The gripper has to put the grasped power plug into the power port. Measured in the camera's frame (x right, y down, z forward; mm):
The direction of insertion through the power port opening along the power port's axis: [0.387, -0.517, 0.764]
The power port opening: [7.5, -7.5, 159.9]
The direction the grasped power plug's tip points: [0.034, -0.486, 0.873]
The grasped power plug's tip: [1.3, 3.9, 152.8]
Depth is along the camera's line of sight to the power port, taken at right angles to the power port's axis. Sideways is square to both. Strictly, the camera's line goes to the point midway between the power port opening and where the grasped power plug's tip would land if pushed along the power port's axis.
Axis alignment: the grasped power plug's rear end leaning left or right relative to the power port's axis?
right
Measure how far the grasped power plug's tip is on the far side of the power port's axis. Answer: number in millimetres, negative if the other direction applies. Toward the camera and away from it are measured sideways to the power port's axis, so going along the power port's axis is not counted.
5
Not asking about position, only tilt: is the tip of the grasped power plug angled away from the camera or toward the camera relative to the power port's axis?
away
